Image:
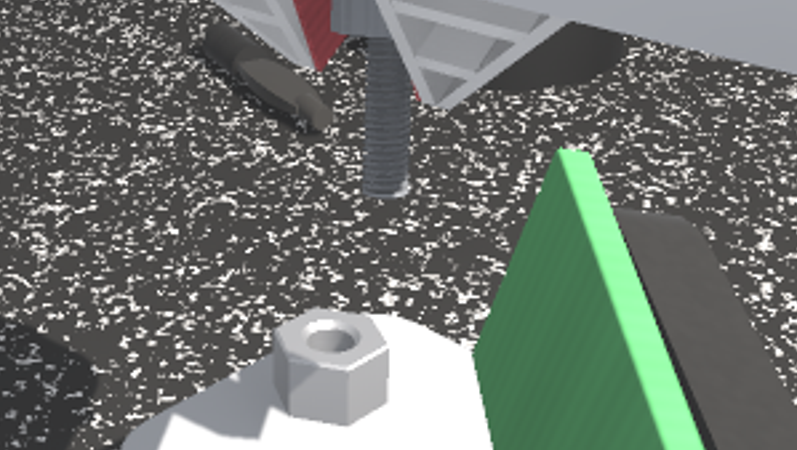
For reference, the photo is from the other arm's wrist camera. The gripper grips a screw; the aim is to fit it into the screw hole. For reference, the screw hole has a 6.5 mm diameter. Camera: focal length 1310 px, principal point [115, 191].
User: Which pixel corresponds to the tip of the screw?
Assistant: [385, 192]
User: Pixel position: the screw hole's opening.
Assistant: [330, 336]
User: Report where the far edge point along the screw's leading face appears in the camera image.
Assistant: [384, 186]
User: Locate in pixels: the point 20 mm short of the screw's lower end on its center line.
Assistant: [389, 34]
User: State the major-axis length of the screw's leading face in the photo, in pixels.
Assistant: 47 px
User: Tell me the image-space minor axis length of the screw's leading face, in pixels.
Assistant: 12 px
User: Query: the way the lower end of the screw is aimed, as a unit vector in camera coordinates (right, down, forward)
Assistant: [0.02, 0.97, 0.26]
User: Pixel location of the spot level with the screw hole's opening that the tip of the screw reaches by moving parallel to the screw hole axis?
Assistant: [378, 359]
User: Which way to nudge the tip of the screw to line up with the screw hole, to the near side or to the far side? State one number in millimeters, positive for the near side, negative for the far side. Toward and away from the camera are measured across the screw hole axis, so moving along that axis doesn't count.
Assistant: -5.3
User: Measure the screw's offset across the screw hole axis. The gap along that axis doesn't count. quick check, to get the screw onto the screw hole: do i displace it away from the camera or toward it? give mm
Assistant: away from the camera, 5.3 mm
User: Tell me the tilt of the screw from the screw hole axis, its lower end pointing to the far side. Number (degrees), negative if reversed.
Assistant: -12
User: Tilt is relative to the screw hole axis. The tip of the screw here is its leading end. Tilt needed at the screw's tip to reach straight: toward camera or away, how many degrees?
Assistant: Away, 12°
